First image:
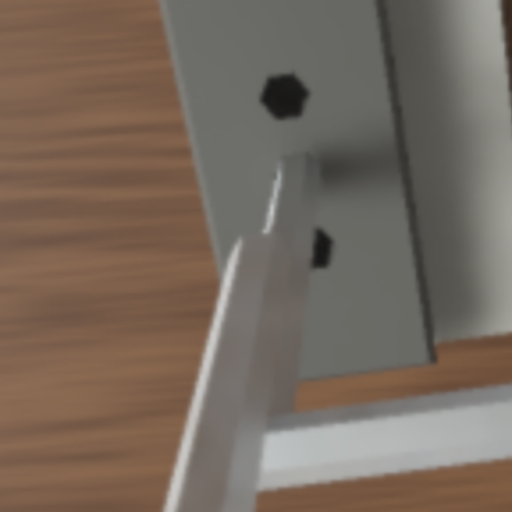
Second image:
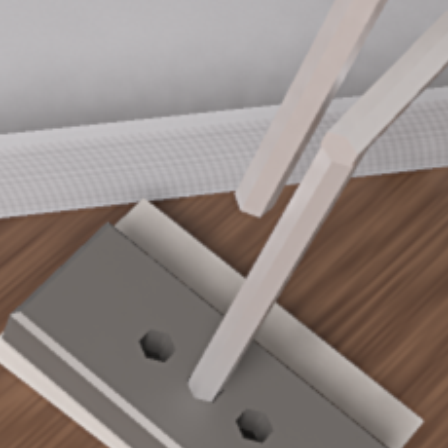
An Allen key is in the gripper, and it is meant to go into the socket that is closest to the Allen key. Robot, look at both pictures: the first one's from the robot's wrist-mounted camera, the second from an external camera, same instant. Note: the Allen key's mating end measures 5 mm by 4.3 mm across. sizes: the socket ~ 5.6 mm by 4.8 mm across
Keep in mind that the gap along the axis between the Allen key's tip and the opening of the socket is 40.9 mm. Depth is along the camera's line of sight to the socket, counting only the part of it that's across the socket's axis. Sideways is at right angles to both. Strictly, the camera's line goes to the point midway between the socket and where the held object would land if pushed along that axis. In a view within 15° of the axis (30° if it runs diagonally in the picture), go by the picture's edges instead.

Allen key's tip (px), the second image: (253, 201)
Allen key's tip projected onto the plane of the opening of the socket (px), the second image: (170, 355)
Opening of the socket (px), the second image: (157, 345)

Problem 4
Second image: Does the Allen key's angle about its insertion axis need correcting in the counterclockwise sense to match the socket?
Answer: Yes.

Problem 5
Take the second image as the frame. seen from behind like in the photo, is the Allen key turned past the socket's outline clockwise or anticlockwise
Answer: clockwise
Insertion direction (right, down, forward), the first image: [-0.03, -0.44, 0.90]
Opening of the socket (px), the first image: (285, 96)
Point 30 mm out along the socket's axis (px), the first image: (264, 186)

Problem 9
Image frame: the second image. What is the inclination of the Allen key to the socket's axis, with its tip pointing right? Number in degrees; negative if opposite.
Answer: 0
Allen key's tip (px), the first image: (261, 256)
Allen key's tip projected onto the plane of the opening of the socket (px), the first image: (289, 117)

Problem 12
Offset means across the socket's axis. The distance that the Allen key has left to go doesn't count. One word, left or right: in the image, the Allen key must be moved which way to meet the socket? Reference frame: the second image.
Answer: left

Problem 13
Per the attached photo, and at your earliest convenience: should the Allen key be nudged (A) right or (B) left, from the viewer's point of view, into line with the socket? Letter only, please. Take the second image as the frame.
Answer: B
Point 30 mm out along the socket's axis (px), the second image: (214, 236)
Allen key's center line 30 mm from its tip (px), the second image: (331, 56)
